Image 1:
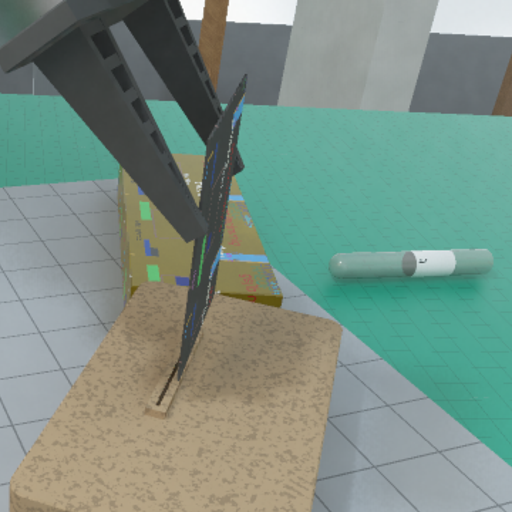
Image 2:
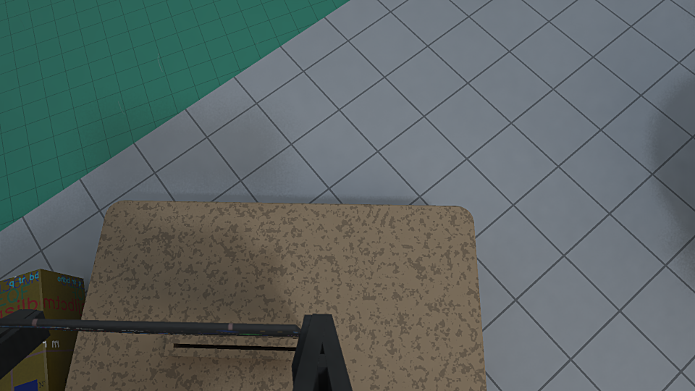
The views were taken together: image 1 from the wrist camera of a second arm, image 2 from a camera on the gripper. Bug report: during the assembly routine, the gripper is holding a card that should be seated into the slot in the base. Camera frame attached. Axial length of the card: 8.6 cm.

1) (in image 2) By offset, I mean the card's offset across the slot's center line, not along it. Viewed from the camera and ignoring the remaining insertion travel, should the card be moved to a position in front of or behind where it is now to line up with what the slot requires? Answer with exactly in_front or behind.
in_front
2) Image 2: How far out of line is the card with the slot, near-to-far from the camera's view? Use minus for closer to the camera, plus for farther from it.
+6.3 mm
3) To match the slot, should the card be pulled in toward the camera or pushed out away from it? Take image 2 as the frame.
Pulled in
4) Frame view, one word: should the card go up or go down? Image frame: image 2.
down
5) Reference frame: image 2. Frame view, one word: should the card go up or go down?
down
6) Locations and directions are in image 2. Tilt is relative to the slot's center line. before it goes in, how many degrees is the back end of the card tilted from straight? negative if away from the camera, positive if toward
+6°
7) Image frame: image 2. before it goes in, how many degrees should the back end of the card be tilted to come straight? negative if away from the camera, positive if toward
-6°
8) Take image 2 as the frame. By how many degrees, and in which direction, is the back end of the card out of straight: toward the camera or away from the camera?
6°, toward the camera
